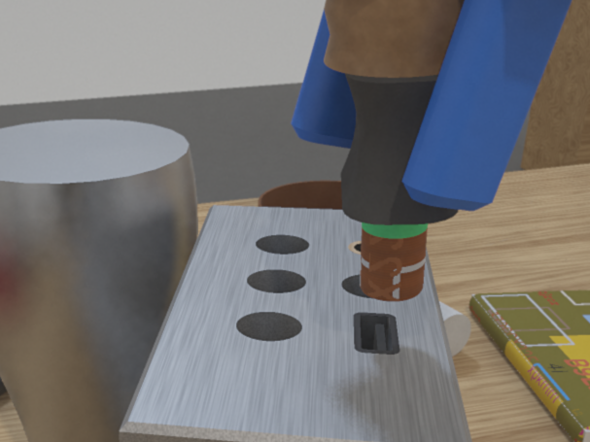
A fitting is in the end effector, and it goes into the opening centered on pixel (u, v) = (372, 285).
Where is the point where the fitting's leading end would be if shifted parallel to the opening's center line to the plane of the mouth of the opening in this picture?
(385, 335)

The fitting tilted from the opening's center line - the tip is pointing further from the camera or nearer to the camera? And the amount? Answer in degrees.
Further, 4 degrees

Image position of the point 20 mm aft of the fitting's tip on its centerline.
(397, 165)

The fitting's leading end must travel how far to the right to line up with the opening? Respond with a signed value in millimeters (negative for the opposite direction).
-3.1

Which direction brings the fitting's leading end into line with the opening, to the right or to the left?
Left

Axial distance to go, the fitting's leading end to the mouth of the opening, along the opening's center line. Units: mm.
8.5 mm

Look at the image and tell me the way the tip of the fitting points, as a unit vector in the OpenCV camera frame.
[0.09, 0.86, 0.51]

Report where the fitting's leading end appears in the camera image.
(391, 287)

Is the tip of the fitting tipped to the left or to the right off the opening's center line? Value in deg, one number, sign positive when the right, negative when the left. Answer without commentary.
3

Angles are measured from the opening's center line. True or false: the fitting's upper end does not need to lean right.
false

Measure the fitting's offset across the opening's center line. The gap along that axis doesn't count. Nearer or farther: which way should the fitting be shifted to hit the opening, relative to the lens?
Farther

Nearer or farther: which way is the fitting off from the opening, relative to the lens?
Nearer

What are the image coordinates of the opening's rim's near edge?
(370, 298)

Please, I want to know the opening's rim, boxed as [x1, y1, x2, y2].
[341, 274, 403, 298]
